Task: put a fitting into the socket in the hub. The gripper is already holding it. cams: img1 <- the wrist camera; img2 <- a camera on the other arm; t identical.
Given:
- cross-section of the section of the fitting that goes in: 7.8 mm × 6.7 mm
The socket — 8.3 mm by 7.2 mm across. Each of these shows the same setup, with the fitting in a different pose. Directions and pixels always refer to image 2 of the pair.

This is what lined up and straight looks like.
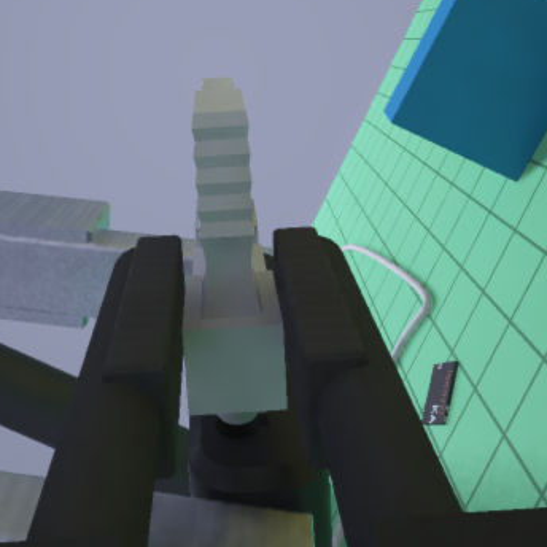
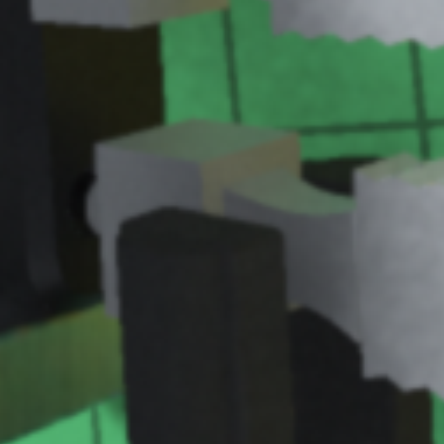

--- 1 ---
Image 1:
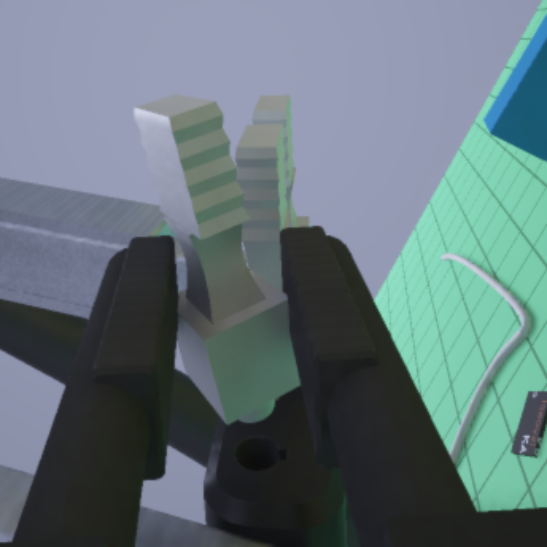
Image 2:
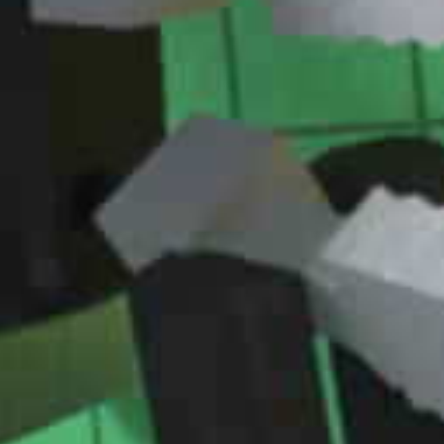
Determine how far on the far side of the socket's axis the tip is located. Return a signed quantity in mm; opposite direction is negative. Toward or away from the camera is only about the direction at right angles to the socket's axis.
-0.1
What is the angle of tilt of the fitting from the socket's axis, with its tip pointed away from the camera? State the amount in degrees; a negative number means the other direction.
10
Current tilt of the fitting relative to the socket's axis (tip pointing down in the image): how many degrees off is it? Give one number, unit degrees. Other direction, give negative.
-4
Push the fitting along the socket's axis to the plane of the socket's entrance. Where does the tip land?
(95, 201)
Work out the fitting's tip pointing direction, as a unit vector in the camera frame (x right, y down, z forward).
[-0.53, -0.04, 0.85]

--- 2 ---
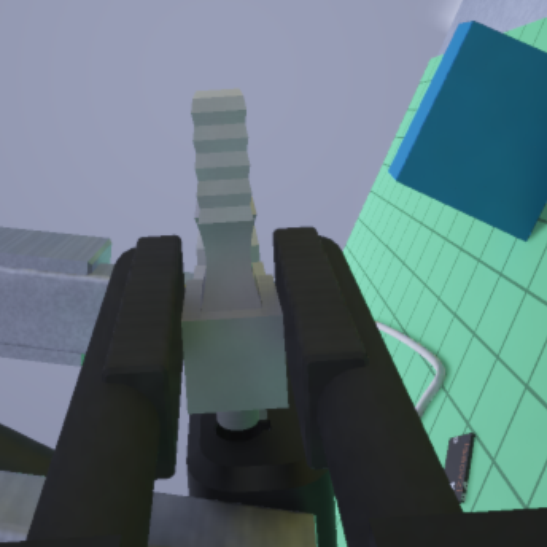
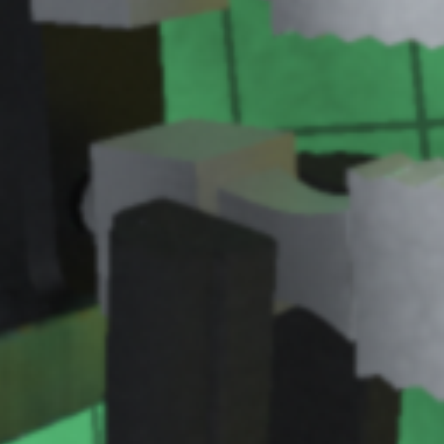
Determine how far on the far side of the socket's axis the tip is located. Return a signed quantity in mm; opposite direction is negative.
0.0
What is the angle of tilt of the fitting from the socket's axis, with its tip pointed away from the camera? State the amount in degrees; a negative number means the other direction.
0
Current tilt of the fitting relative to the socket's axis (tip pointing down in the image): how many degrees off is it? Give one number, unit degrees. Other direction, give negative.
0
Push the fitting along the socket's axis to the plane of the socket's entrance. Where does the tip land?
(95, 202)
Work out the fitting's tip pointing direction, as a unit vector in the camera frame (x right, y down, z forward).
[-0.68, -0.01, 0.74]

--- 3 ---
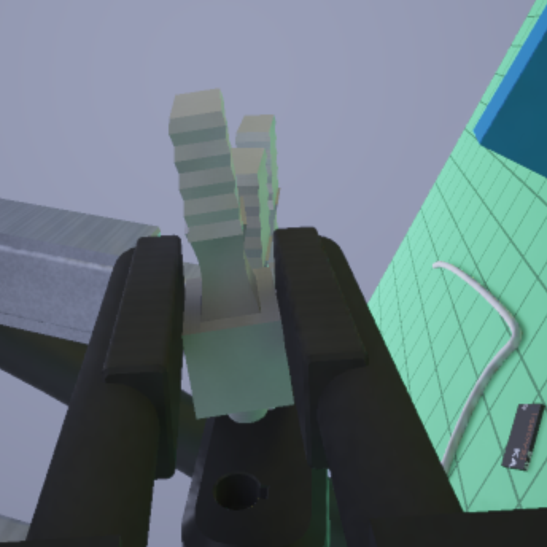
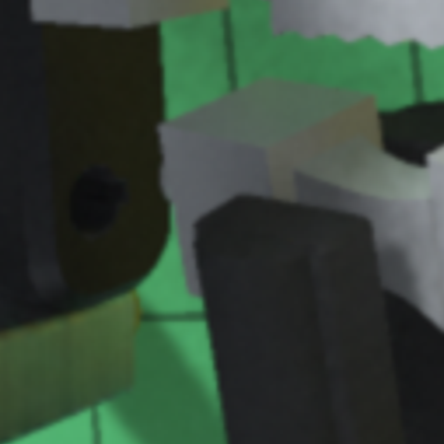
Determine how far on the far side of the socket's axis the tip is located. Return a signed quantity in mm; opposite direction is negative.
0.3
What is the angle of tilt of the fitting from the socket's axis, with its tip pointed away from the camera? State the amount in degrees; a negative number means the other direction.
5
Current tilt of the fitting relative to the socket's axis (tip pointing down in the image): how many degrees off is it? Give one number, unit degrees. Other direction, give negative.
-3
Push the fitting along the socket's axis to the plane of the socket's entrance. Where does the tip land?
(105, 158)
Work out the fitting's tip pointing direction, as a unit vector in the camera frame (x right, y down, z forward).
[-0.61, -0.04, 0.79]

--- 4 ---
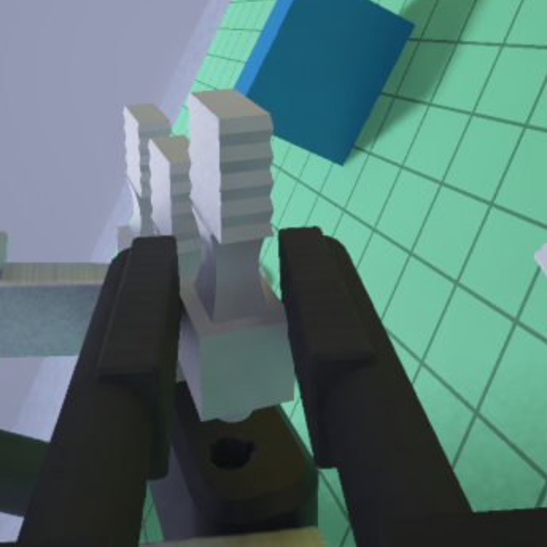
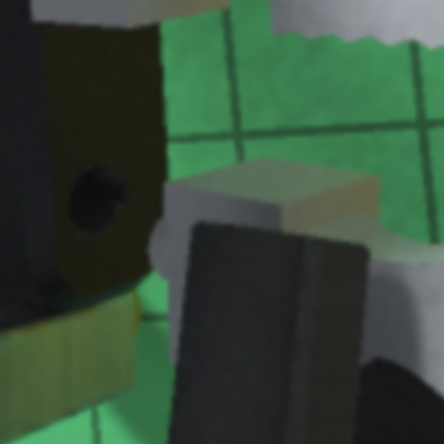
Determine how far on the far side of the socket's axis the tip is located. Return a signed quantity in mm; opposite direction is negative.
0.8
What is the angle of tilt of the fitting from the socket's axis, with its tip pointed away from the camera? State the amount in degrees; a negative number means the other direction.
0
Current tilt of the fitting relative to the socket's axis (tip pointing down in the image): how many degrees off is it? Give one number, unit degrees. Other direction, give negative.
0
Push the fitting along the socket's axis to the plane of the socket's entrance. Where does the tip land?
(95, 227)
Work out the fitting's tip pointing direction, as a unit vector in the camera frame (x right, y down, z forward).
[-0.68, -0.01, 0.73]
